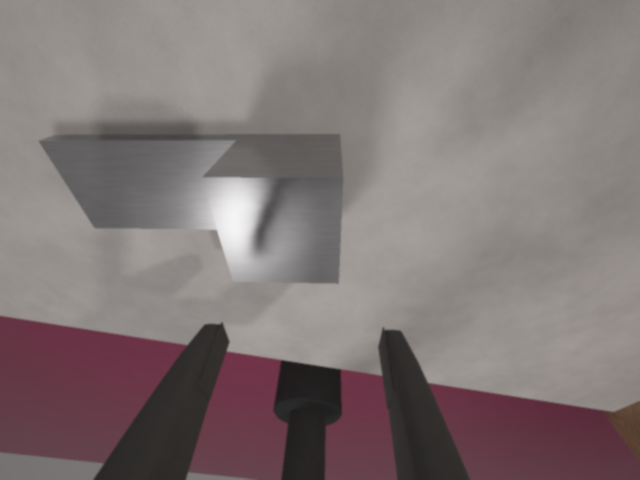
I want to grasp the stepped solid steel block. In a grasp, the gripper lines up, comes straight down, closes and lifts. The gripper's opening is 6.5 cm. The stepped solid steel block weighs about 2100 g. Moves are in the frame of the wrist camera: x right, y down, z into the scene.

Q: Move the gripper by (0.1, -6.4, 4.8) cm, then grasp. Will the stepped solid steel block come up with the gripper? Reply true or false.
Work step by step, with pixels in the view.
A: Open fingertips: (256, 199) and (363, 201)
Their height above the table: 1.4 cm
Way in: a finger hits the stepped solid steel block at (236, 257).
Answer: false
